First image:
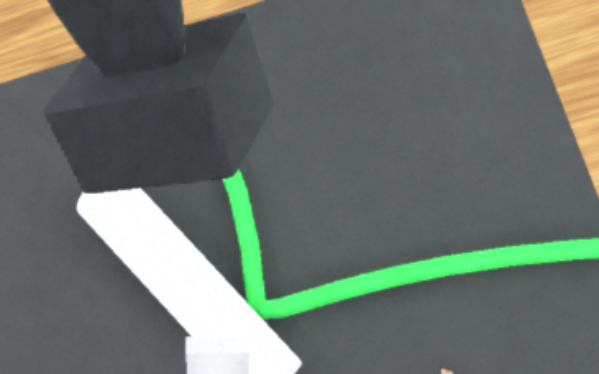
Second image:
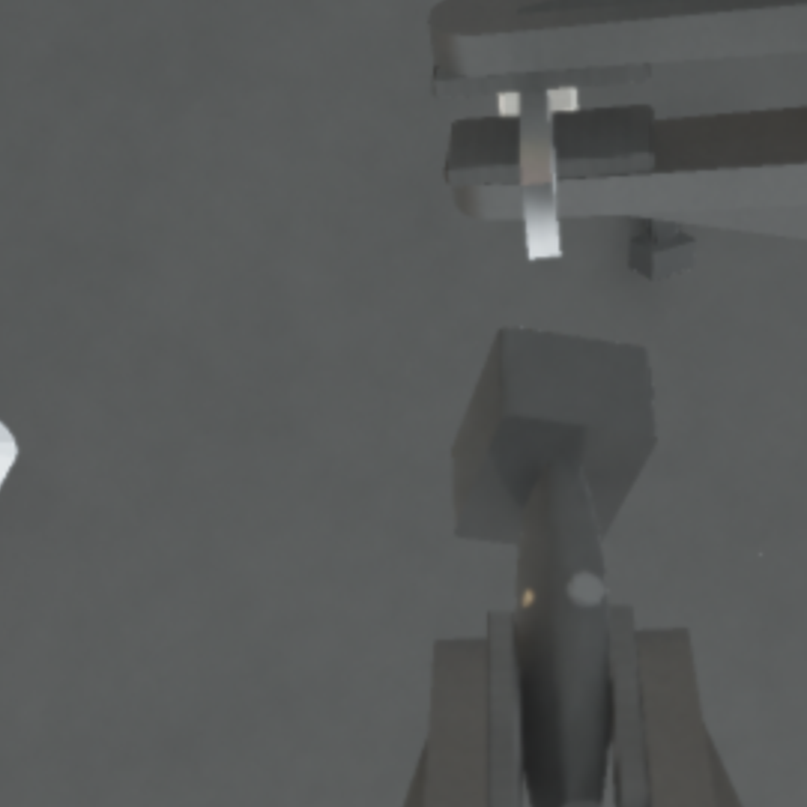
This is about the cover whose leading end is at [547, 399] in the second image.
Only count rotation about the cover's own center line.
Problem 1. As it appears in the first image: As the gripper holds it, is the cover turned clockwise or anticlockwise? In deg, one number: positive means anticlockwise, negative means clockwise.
-17.9

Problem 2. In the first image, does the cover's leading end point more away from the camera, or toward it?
away
